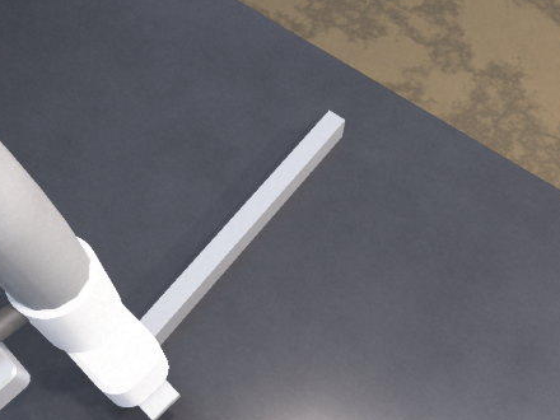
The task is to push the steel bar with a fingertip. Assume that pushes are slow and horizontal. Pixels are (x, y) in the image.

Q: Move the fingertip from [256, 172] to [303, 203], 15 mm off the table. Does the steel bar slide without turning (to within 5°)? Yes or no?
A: No
